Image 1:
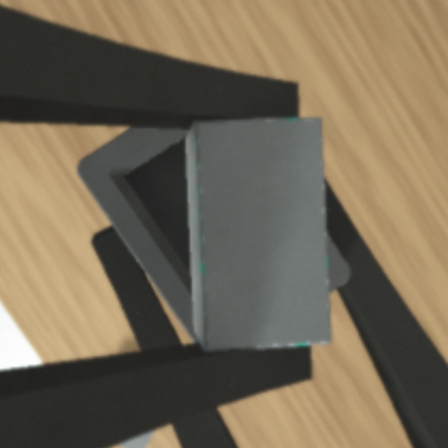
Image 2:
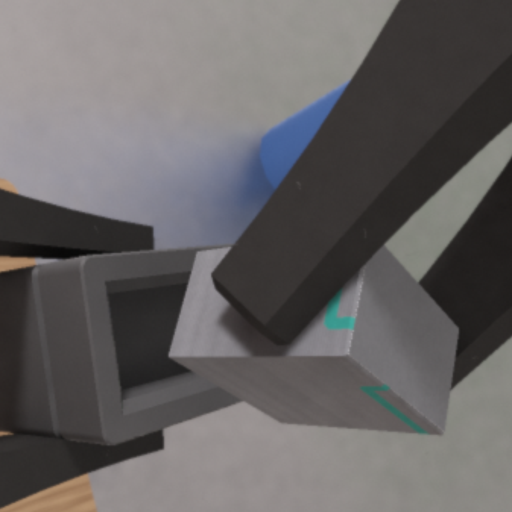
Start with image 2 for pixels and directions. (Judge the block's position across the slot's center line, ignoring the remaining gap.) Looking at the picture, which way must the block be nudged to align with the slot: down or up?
Up

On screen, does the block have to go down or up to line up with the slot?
Up

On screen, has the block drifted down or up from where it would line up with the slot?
Down

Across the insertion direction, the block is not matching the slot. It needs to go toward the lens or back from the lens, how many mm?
Back from the lens, 2 mm.

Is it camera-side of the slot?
Yes.

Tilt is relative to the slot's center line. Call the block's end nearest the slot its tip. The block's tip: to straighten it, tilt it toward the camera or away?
Away, by 2°.

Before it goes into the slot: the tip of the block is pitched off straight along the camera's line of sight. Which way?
Toward the lens

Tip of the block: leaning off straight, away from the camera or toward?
Toward

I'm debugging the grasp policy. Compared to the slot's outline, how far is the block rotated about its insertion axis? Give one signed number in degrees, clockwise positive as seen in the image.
32°
